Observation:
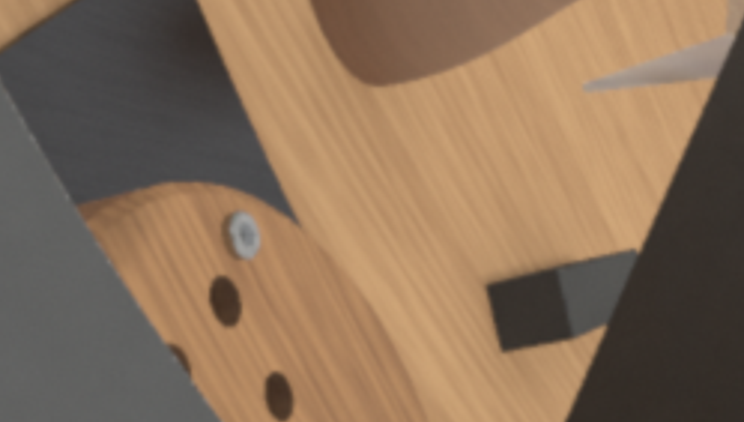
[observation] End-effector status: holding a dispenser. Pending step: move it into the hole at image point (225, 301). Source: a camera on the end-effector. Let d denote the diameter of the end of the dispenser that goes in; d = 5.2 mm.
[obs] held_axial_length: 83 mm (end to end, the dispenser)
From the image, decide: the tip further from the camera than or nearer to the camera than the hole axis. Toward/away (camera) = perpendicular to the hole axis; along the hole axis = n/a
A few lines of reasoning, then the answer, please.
Tip at [584, 88], hole at [225, 301]
Gap along the axis ≈ 61.6 mm
Pushed straight in, it lands at [146, 198]
Its miss has a component of 53.3 px nearer to the camera
Scale that way ≈ 4.49 px/mm
Offset = 53.3 / 4.49 = 11.9 mm
Answer: Nearer

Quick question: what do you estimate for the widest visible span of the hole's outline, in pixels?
54

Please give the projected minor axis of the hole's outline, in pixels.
31

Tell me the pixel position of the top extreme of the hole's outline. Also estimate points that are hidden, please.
[219, 275]

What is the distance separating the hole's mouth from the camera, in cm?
17.0 cm

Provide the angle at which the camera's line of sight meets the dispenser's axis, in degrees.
77

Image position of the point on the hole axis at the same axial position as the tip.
[646, 213]
